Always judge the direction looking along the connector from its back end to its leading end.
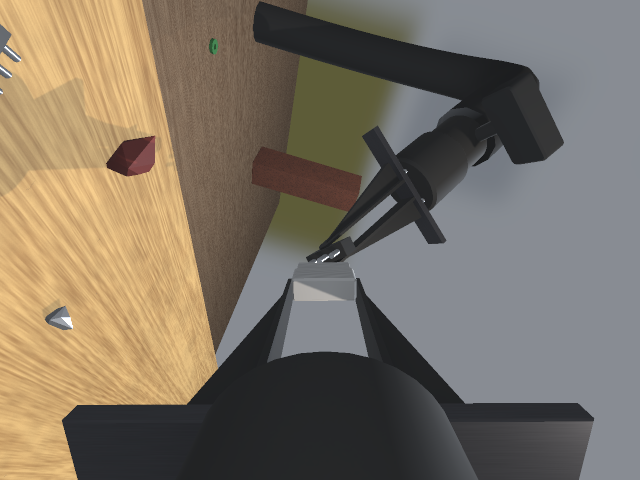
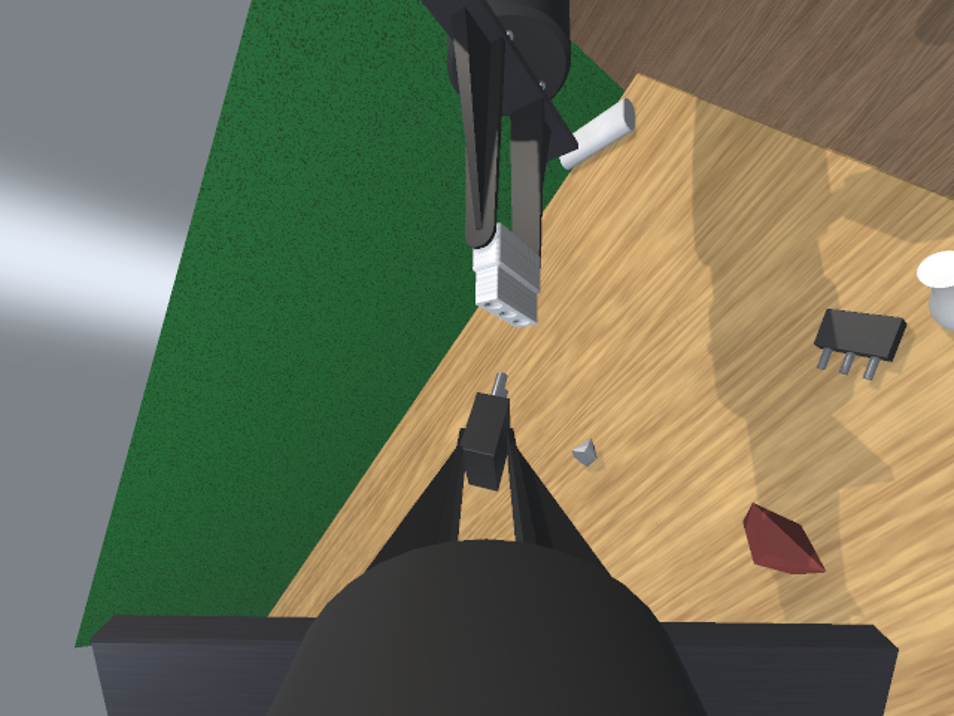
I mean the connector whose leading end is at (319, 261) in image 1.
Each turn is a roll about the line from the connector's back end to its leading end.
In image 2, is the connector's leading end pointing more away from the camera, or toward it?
away
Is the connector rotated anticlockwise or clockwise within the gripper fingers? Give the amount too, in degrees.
3.5 degrees anticlockwise
